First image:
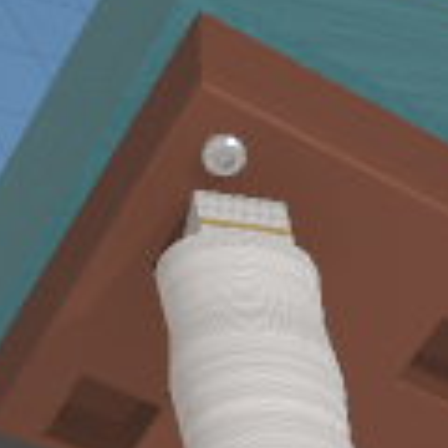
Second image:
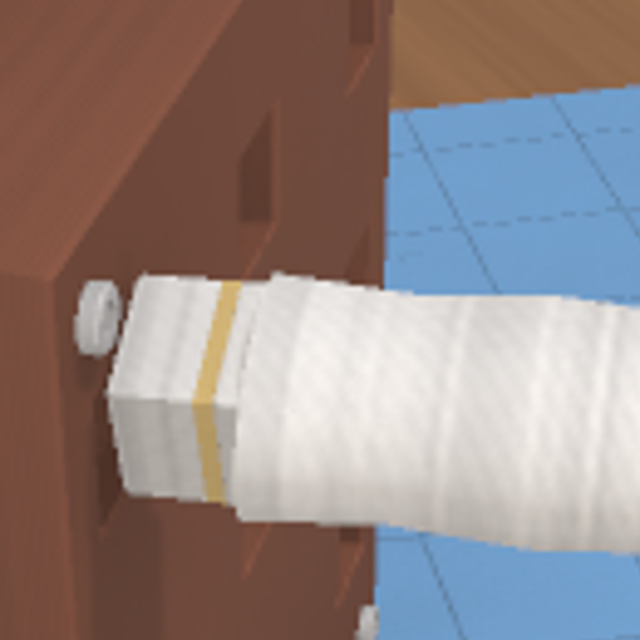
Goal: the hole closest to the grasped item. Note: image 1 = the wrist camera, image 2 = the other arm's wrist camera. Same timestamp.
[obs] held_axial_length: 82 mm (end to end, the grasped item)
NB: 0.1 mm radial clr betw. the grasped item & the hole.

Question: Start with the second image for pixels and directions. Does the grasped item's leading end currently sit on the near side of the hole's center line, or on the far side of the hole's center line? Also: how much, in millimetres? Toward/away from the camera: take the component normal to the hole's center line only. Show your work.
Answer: The second image: tip at (130, 384), hole at (124, 426)
The first image: tip at (229, 232), hole at (215, 253)
Let g be the gap along the axis, d the offset away from the second image's camera, and s the offset downward in the second image
s ≈ -2.5 mm
In the second image it looks 0.0 mm out along the axis: 0.96 g + 0.28 d = 0.0
In the first image it looks -2.0 mm out along the axis: 0.55 g + 0.76 d + 0.35 s = -2.0
Solving: g = 0.5 mm, d = -1.9 mm
Final answer: 1.9 mm to the near side
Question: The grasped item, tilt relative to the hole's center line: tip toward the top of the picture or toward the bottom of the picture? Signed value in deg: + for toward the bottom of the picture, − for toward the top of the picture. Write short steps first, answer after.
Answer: Tip at (130, 384)
20 mm back along its center line: (471, 415)
If it were straight, that would be at (466, 433)
The difference has a component of 19.0 px toward the top of the picture
At about 17.74 px/mm, that's 19.0 / 17.74 = 1.1 mm
Its rear end leans asin(1.1 / 20) = 3° that way, so its tip points toward the bottom of the picture
Final answer: 3
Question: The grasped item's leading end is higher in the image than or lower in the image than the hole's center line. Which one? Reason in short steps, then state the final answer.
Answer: Tip at (130, 384), hole at (124, 426)
Gap along the axis ≈ 0.6 mm
Pushed straight in, it lands at (121, 383)
Its miss has a component of 42.6 px toward the top of the picture
Scale that way ≈ 17.0 px/mm
Offset = 42.6 / 17.0 = 2.5 mm
Final answer: higher
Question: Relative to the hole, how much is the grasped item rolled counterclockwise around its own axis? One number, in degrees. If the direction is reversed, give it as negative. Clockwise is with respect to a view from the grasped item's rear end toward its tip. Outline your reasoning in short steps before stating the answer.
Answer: Across its tip, its midline runs from (115, 441) to (145, 328)
Matched to the hole, that would run from (113, 425) to (147, 345)
So it's rolled about 17° counterclockwise
Final answer: 17
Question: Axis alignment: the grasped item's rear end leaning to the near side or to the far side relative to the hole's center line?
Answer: far side
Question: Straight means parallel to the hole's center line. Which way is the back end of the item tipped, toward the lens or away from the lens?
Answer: Away from the lens
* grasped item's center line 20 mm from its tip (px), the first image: (252, 357)
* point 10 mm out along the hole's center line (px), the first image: (217, 310)
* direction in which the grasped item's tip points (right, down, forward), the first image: [-0.18, -0.69, 0.70]
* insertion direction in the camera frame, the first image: [-0.11, -0.66, 0.74]
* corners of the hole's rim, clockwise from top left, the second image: (145, 319), (151, 448), (103, 534), (95, 402)
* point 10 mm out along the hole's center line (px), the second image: (286, 451)
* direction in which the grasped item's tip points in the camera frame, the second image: [-0.97, -0.11, 0.20]
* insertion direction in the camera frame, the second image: [-0.95, -0.17, 0.25]
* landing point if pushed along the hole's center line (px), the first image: (229, 229)
